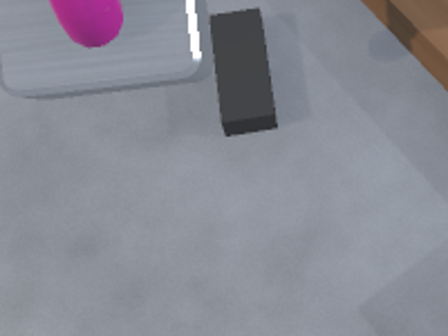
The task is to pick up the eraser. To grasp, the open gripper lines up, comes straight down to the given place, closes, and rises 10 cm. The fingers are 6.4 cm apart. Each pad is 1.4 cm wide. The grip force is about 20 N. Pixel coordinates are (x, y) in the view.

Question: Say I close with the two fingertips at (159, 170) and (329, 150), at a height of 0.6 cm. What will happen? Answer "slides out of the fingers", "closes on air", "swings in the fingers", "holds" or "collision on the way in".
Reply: closes on air
